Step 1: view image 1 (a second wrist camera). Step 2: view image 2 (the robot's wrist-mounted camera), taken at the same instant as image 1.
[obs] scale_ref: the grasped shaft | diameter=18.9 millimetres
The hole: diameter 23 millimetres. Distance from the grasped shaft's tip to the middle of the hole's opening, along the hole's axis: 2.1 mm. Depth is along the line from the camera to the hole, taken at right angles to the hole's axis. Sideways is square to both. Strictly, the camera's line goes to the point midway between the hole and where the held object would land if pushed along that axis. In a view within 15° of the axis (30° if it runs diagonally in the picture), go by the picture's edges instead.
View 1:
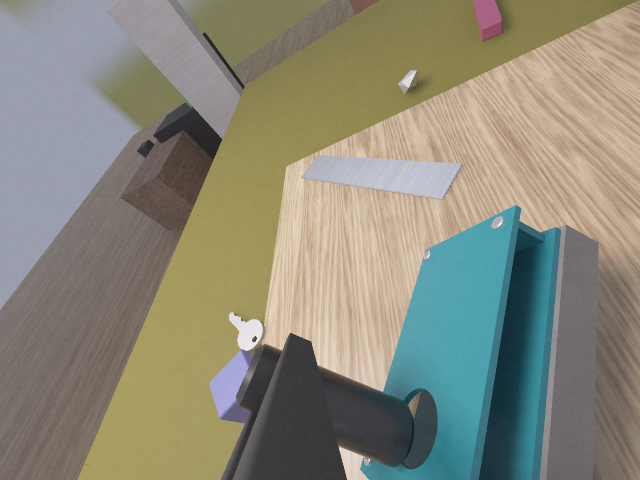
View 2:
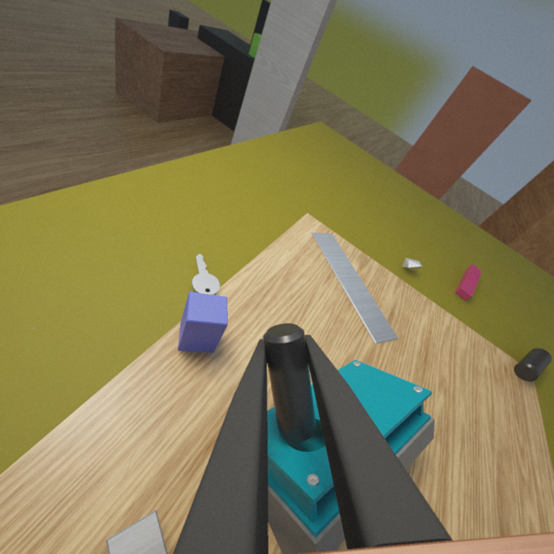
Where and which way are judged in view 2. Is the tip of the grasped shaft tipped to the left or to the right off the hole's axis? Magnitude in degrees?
Right, 4°
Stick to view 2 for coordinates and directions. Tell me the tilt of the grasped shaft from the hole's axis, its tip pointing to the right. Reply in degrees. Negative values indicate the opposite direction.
4
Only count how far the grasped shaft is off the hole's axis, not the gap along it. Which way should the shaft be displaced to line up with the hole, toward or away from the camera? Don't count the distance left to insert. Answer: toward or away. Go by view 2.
away
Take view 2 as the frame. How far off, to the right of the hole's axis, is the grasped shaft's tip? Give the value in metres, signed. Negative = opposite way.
-0.0044
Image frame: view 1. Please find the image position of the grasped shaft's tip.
(401, 434)
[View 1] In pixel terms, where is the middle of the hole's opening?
(414, 425)
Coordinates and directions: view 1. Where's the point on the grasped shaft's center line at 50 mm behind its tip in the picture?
(257, 375)
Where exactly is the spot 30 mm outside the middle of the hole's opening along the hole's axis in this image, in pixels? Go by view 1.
(331, 386)
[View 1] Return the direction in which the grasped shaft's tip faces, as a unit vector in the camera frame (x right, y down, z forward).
[0.91, 0.40, 0.05]
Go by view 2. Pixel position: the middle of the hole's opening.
(306, 433)
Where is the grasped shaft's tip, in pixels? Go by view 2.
(297, 431)
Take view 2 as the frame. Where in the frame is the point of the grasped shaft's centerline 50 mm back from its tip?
(284, 336)
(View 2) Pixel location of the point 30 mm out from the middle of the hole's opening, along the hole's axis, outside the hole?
(303, 378)
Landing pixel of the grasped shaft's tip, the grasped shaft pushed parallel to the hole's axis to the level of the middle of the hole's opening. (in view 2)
(297, 434)
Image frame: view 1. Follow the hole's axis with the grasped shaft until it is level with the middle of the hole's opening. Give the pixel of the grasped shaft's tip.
(407, 436)
